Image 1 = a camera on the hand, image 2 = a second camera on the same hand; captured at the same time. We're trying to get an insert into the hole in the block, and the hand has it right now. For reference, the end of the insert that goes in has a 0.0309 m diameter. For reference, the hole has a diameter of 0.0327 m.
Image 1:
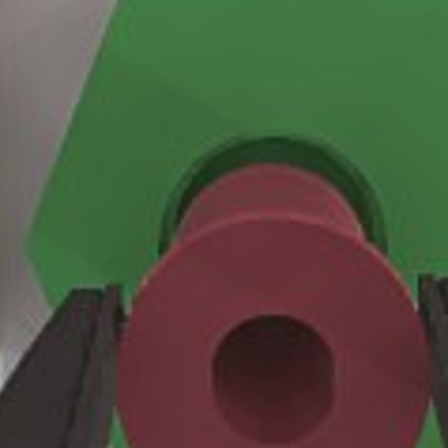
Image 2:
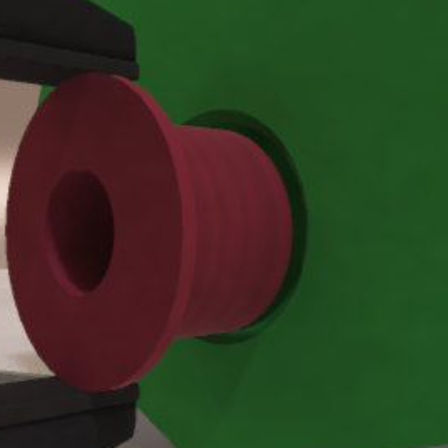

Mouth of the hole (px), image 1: x=273, y=246
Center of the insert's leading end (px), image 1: x=269, y=263
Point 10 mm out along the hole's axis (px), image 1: x=274, y=287
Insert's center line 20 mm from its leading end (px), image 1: x=272, y=355
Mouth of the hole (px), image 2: x=211, y=227
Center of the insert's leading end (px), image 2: x=210, y=231
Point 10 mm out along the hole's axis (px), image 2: x=162, y=227
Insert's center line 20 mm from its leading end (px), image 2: x=103, y=231
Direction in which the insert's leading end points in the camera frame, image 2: [0.83, 0.00, 0.56]
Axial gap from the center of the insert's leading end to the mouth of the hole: 2 mm
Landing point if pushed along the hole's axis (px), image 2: x=218, y=231
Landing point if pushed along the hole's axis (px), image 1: x=269, y=256
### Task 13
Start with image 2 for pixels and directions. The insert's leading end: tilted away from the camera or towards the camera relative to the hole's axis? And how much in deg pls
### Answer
0°
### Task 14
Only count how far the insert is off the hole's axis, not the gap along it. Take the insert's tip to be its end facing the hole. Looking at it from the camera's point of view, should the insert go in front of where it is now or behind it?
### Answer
behind
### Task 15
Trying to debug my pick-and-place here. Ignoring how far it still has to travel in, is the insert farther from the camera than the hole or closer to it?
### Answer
Closer
